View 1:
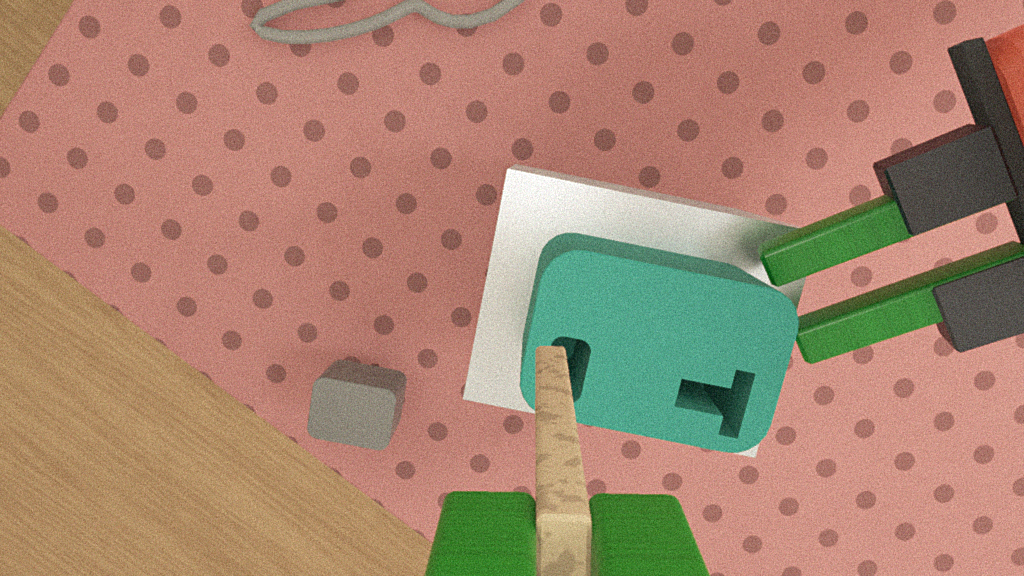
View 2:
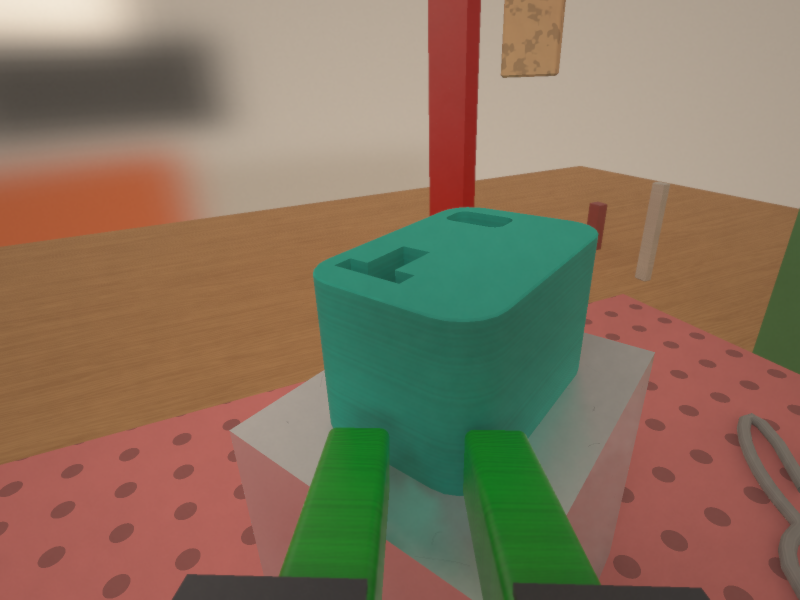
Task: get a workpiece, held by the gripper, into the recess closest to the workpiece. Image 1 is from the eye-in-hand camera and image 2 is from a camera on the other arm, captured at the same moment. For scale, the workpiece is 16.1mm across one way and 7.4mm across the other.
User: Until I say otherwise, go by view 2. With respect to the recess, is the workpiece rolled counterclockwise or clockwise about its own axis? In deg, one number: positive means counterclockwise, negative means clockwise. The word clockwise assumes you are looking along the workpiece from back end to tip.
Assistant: 11
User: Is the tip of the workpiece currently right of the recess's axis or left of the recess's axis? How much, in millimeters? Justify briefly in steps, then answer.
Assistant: Tip at [529, 76], recess at [479, 218]
Gap along the axis ≈ 43.5 mm
Pushed straight in, it lands at [518, 217]
Its miss has a component of 39.8 px right
Scale that way ≈ 3.01 px/mm
Offset = 39.8 / 3.01 = 13.2 mm
Answer: right, 13.2 mm
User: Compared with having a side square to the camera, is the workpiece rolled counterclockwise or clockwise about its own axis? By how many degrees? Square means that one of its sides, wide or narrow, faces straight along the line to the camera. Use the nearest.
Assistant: clockwise, 13°
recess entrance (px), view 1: [566, 370]
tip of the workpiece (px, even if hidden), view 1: [550, 376]
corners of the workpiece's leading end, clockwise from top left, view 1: [538, 347], [562, 348], [561, 404], [537, 403]
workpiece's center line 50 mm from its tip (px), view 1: [555, 460]
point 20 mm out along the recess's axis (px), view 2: [481, 158]
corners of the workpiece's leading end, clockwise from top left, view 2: [502, 77], [507, 77], [556, 75], [552, 76]
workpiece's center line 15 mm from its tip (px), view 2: [533, 19]
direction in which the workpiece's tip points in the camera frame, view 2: [0.04, 0.91, 0.42]
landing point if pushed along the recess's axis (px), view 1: [547, 333]
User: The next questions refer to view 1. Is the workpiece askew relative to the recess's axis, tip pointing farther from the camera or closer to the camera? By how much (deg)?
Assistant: 0°
